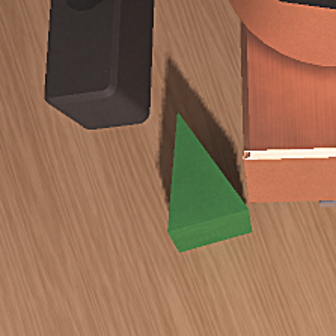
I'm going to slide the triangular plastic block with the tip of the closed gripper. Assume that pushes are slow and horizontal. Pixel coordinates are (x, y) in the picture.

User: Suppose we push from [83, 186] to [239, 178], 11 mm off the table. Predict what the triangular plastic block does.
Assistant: It slides, and turns clockwise by about 45° (seen from above).
